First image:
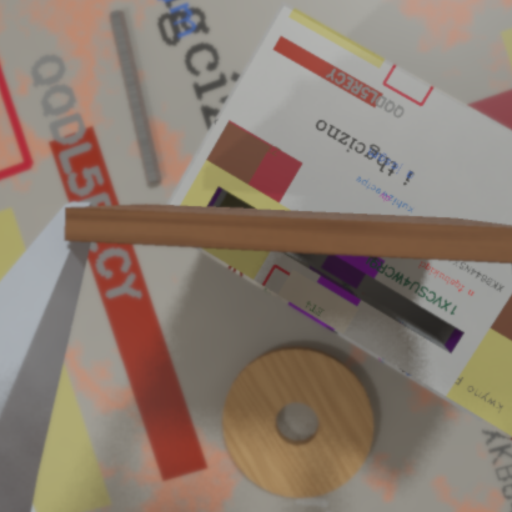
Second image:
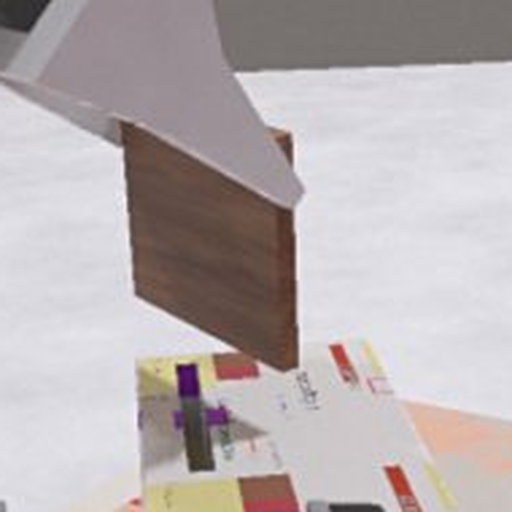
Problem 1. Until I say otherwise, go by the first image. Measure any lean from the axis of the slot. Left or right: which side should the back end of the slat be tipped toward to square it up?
Left
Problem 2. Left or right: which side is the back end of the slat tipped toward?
Right
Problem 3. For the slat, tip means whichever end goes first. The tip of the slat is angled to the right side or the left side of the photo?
It is angled to the left side.
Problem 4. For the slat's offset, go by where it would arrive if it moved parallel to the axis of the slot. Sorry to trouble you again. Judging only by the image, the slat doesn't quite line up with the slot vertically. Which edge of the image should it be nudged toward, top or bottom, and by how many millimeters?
Bottom, 9 mm
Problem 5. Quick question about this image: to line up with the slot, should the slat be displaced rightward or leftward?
It should be displaced rightward.
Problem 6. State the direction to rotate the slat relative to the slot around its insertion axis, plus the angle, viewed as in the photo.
clockwise, 28°
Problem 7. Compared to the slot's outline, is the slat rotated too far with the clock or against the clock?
against
